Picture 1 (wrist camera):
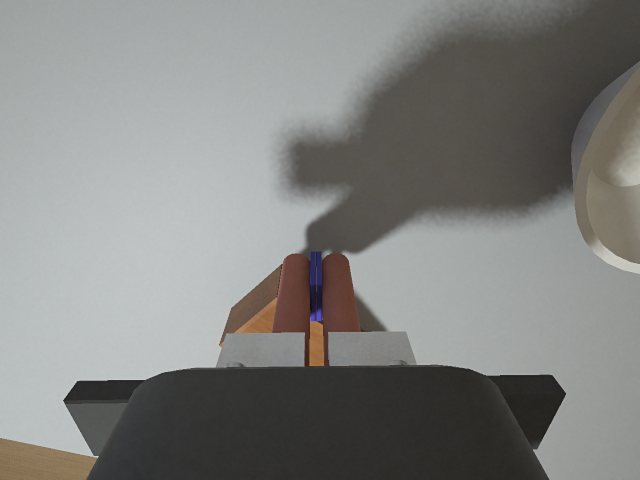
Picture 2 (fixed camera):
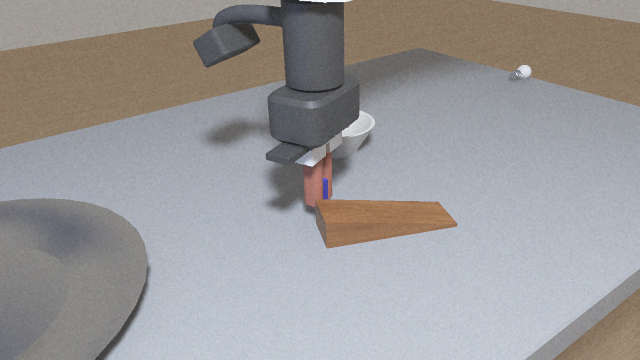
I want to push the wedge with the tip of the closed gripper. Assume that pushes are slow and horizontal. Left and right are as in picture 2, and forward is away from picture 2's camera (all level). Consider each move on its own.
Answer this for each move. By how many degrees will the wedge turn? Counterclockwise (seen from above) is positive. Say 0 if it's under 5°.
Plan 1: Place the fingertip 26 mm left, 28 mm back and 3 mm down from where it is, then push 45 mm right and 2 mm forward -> 0
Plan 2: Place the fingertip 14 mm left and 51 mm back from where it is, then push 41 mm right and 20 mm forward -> 0
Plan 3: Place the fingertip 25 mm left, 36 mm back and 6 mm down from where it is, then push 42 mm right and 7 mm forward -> 0
